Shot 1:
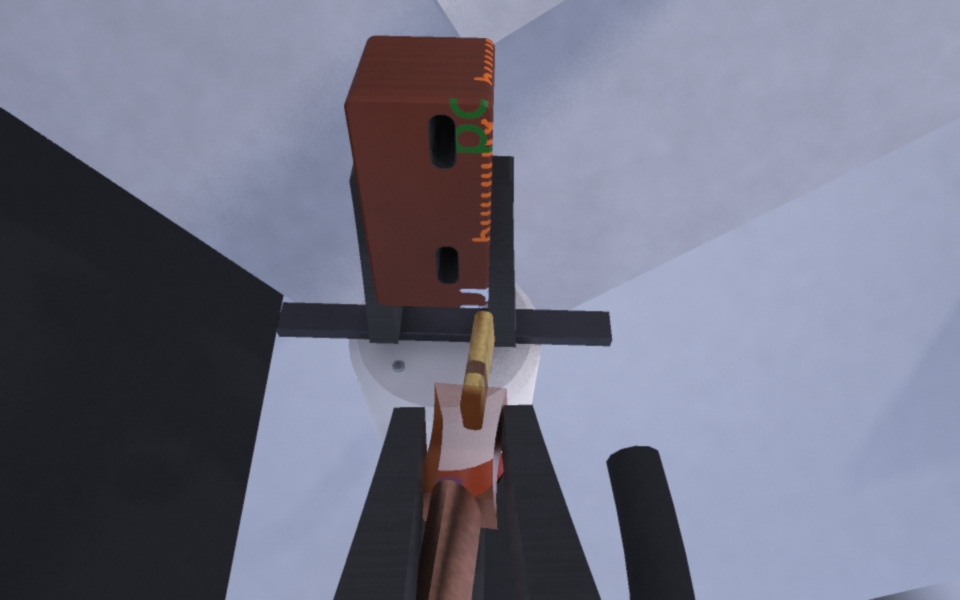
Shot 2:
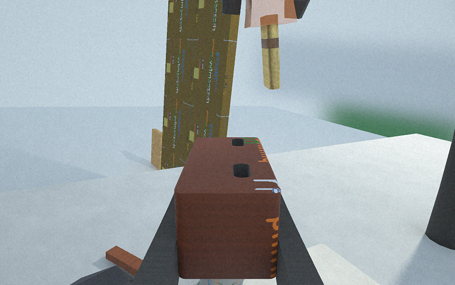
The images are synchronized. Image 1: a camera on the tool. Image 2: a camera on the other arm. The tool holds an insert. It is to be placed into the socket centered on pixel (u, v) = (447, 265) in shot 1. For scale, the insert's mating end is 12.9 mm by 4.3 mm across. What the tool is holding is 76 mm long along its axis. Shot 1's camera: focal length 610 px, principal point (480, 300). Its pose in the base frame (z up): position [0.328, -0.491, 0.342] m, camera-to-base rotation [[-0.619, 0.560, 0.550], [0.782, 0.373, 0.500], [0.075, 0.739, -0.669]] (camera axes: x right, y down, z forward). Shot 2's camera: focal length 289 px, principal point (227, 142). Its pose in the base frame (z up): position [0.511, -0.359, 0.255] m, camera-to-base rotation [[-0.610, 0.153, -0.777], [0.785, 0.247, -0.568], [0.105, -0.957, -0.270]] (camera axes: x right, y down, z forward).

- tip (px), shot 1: (485, 326)
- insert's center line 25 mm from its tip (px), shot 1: (471, 418)
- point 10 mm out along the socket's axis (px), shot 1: (445, 290)
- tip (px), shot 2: (271, 86)
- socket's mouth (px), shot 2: (241, 170)
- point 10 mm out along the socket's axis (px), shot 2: (241, 144)
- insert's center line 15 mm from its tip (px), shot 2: (269, 44)
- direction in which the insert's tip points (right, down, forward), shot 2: [0.10, 0.94, 0.34]
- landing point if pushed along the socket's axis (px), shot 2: (268, 162)
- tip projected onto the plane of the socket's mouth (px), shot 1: (487, 243)
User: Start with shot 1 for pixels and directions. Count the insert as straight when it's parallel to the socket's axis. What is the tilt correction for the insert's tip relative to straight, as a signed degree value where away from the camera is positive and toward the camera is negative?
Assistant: +5°
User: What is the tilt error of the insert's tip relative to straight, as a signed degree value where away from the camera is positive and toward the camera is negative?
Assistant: -5°
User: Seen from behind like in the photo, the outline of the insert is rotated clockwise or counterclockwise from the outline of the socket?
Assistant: counterclockwise
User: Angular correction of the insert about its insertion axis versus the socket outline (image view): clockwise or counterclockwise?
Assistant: clockwise
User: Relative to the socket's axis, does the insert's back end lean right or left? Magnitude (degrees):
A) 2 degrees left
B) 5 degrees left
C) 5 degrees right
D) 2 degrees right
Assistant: B
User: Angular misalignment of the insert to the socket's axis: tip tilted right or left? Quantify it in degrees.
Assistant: 5 degrees right
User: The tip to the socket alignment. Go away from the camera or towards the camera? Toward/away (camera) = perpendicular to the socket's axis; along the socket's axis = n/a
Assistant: away
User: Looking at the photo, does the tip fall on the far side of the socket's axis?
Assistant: no
